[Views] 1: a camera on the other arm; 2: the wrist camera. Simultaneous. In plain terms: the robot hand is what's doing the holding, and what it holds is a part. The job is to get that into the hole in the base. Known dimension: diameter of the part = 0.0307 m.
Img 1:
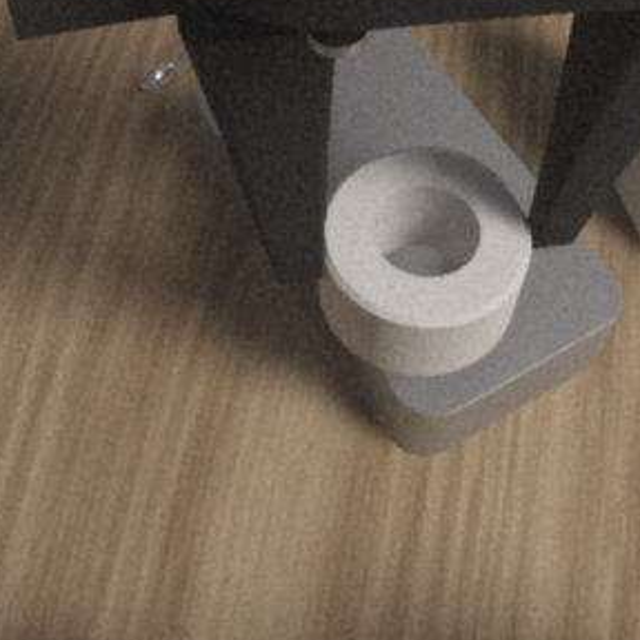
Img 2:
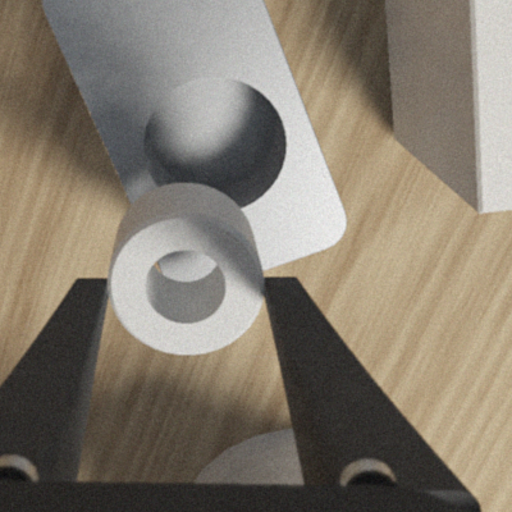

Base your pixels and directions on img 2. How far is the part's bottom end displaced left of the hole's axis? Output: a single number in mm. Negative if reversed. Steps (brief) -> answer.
Leading end at (184, 248), hole at (214, 146)
Gap along the axis ≈ 11.0 mm
Pushed straight in, it lands at (184, 227)
Its miss has a component of 36.7 px left
Scale that way ≈ 4.31 px/mm
Offset = 36.7 / 4.31 = 8.5 mm
Final answer: 8.5

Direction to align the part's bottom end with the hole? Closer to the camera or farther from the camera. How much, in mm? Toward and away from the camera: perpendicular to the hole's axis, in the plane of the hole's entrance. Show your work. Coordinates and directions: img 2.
Img 2: leading end at (184, 248), hole at (214, 146)
Img 1: leading end at (417, 287), hole at (429, 218)
Let g be the gap along the axis, d the offset away from img 2's camera, and s the offset to the right in img 2
s ≈ -8.5 mm
In img 2 it looks 20.8 mm out along the axis: 0.31 g + 0.95 d + 0.09 s = 20.8
In img 1 it looks -11.0 mm out along the axis: 0.57 g - 0.75 d + 0.33 s = -11.0
Solving: g = 10.8 mm, d = 19.2 mm
Final answer: Closer, 19.2 mm

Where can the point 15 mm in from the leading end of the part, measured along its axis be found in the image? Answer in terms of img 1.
(425, 235)

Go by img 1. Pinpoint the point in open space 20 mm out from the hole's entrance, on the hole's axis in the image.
(440, 148)

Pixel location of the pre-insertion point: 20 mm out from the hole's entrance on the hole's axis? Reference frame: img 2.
(220, 177)

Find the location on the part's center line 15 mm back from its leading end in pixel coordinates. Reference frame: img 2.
(185, 284)

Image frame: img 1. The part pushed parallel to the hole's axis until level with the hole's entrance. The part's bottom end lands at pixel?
(411, 321)
